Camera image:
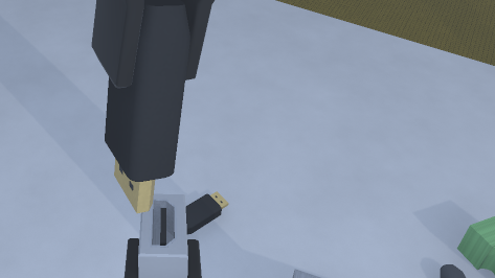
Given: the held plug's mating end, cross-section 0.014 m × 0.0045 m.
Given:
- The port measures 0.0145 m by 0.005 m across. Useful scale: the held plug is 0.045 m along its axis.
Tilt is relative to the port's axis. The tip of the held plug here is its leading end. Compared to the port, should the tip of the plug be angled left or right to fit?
Right.

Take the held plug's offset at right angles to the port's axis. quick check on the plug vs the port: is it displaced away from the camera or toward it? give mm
toward the camera, 2.0 mm

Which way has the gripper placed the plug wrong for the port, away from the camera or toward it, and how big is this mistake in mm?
Toward the camera, 2.0 mm.

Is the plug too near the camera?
Yes

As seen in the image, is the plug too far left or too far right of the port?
Too far left

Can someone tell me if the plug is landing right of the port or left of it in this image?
It's landing left of it.

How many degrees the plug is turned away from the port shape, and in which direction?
25° counterclockwise

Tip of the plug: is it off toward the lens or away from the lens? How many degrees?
Toward the lens, 4°

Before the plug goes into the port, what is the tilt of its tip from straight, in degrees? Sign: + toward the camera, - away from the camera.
+4°
